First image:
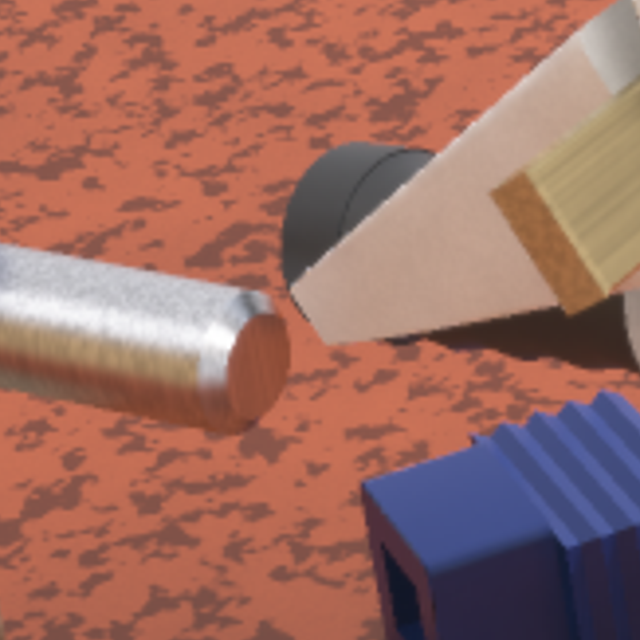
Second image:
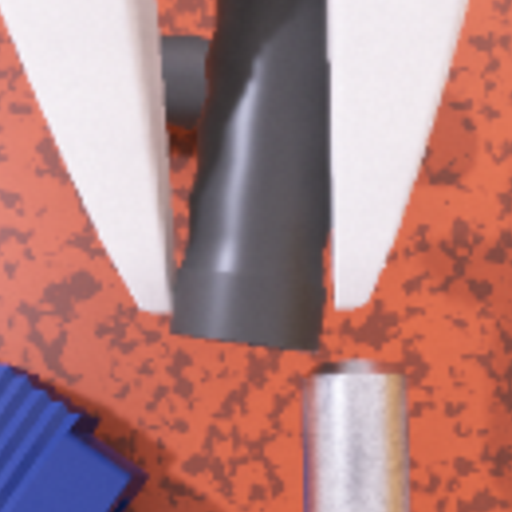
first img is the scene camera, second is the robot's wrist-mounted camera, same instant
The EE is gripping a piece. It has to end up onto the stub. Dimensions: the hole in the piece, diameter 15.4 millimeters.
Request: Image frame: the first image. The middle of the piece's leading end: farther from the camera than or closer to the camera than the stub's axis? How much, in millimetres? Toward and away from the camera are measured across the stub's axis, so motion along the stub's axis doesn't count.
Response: farther, 8.4 mm

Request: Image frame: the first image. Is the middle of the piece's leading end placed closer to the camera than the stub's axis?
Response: no

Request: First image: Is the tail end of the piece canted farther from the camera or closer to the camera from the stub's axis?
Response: closer

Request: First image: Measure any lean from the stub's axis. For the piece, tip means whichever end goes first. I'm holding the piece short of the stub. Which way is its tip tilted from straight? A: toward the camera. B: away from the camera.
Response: B

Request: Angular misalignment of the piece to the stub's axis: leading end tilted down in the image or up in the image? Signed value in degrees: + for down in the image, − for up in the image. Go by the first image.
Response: +1.6

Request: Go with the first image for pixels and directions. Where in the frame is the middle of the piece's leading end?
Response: (350, 238)

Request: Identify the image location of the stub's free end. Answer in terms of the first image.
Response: (258, 366)

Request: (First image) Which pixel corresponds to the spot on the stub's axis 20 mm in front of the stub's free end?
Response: (418, 397)

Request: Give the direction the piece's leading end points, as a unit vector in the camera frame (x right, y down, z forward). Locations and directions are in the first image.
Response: [-0.77, -0.05, 0.64]

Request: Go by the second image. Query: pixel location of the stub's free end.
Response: (353, 364)

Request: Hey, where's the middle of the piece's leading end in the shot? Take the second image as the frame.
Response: (244, 343)

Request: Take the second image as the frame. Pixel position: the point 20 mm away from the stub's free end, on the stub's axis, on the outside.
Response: (350, 226)

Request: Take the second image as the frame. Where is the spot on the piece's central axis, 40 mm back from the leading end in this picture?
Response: (282, 43)

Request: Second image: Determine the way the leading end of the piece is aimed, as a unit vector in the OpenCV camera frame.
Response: [-0.13, 0.99, 0.07]

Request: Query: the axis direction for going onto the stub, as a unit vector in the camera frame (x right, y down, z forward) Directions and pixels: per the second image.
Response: [0.02, 1.00, -0.08]

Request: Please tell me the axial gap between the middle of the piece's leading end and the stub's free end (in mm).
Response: 2.4 mm

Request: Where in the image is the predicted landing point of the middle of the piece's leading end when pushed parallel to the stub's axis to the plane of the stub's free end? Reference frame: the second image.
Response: (244, 361)

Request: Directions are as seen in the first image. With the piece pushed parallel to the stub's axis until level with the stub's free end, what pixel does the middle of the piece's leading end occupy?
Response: (332, 235)

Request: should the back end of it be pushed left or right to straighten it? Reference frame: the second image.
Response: left
